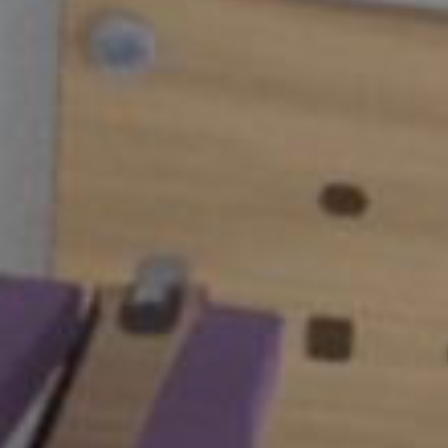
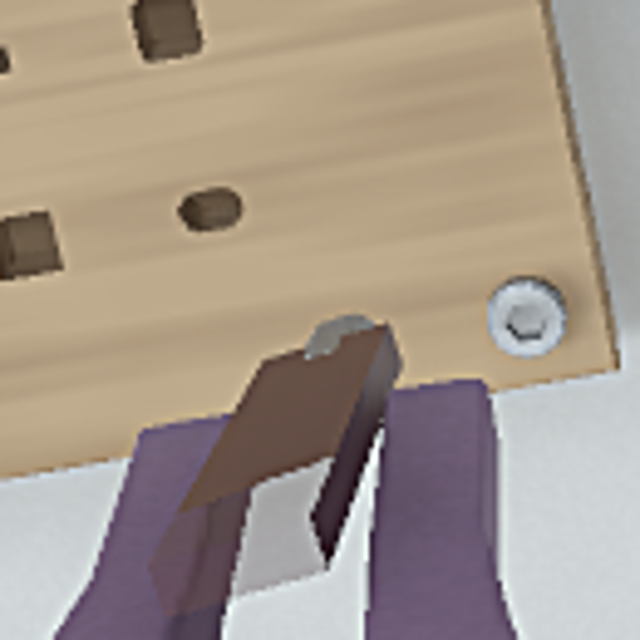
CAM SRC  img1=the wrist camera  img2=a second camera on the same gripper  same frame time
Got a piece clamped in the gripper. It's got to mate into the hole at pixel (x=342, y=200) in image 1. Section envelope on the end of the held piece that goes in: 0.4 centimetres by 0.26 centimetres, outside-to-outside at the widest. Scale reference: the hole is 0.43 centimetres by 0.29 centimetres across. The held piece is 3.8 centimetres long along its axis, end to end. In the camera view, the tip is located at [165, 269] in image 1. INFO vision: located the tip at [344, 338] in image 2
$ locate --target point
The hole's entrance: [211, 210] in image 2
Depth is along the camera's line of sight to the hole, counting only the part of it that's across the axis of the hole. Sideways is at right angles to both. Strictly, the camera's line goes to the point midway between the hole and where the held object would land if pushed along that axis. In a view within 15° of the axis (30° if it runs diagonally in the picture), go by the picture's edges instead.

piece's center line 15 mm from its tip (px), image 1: [129, 367]
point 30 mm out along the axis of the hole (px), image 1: [310, 304]
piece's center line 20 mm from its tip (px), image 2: [295, 443]
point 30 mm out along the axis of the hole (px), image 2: [151, 391]
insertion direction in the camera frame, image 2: [0.05, -0.26, 0.96]
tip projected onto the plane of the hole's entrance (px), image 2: [368, 185]
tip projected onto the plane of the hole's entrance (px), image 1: [218, 182]
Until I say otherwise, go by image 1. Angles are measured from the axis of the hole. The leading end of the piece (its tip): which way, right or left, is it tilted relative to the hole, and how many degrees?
Left, 4°
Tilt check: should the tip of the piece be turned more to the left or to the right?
right
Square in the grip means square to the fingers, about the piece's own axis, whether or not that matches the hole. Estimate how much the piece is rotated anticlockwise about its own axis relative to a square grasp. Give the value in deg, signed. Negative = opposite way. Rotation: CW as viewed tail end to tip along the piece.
9
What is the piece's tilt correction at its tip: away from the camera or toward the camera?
The tip needs 7° away from the camera.
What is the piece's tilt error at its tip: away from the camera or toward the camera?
The tip is off by 7° toward the camera.
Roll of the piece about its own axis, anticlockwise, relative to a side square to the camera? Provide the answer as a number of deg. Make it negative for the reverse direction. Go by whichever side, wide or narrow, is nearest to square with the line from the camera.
22
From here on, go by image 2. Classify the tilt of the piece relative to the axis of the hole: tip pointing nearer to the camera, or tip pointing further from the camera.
further
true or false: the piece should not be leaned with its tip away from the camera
true
